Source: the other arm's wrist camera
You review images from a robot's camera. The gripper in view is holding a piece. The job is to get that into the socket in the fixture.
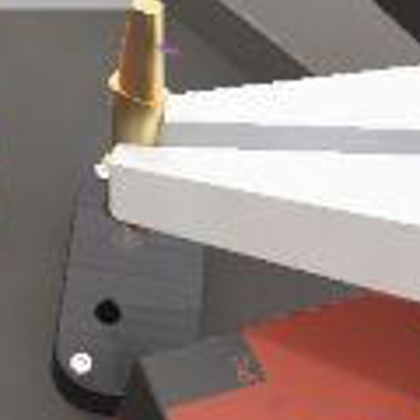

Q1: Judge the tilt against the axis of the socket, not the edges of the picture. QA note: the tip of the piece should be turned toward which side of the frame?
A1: Left
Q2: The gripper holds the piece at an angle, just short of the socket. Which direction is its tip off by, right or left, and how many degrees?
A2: Right, 7 degrees
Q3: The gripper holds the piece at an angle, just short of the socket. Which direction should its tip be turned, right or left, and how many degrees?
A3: Left, 7 degrees
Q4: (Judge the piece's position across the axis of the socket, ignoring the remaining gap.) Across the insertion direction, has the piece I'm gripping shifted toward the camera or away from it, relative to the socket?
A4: It has shifted away from the camera.
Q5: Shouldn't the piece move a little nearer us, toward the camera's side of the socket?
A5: Yes
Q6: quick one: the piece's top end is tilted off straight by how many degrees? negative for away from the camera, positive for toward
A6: -3°
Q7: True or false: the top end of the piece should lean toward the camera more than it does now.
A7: True
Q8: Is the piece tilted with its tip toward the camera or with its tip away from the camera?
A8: It's tilted 3° with its tip toward the camera.
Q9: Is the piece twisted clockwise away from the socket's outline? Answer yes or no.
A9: Yes
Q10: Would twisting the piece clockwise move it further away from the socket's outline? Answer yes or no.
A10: Yes
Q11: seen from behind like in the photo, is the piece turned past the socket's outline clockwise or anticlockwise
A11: clockwise
